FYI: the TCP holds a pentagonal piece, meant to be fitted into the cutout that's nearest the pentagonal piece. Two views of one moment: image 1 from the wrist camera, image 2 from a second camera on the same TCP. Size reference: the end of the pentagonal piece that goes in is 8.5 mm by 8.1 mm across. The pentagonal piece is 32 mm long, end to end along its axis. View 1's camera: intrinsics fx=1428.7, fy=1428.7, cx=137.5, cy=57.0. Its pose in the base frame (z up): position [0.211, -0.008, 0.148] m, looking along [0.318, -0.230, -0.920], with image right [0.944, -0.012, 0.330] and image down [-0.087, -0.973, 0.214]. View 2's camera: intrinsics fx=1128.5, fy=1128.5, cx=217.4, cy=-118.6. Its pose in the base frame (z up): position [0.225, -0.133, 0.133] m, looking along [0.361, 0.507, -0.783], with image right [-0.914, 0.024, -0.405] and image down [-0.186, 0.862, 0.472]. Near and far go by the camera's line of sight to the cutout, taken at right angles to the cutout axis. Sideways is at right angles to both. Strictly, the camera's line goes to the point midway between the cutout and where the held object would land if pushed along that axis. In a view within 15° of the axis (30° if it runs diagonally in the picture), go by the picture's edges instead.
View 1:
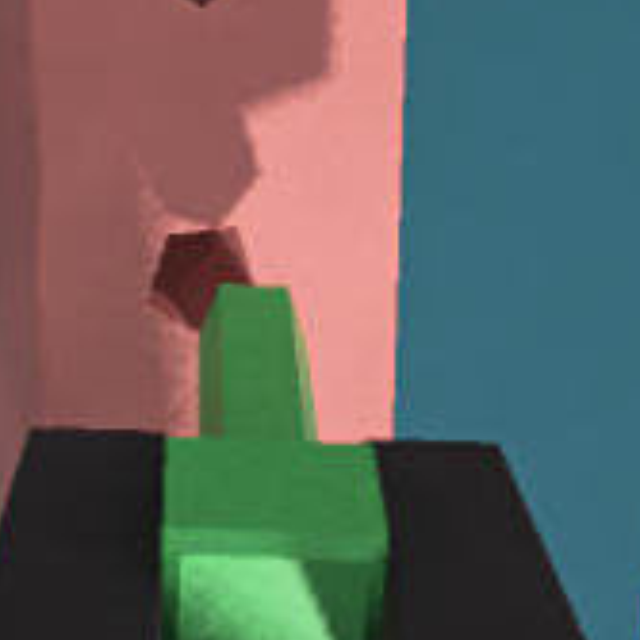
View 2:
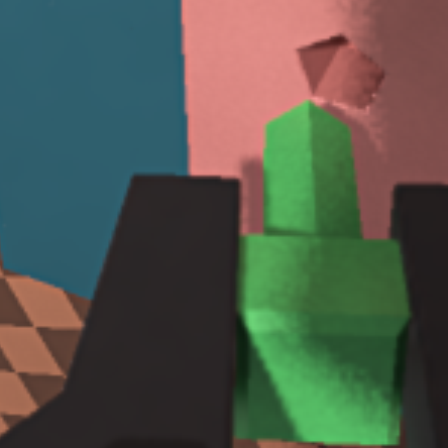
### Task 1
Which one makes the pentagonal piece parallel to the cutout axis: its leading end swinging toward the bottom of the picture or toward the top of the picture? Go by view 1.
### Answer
down
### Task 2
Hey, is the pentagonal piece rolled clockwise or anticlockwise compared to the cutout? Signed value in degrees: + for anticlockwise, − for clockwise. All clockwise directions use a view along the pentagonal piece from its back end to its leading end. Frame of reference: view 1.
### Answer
0
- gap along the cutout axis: 0.0103 m
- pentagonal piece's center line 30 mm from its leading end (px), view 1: (269, 608)
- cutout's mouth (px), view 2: (339, 74)
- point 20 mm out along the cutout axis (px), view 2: (270, 204)
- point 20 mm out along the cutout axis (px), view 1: (307, 379)
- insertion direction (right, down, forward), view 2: [0.41, -0.47, 0.78]
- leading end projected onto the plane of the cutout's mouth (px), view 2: (339, 75)
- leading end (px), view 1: (252, 325)
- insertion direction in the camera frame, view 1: [-0.33, -0.21, 0.92]
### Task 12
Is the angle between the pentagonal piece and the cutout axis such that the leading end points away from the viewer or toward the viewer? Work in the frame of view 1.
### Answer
away
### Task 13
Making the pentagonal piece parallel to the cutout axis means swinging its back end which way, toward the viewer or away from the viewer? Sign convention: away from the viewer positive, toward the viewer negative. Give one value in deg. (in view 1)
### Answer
8
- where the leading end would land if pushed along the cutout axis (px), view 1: (203, 278)
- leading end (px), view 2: (306, 137)
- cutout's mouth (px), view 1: (203, 279)
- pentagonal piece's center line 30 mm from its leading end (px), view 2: (319, 370)
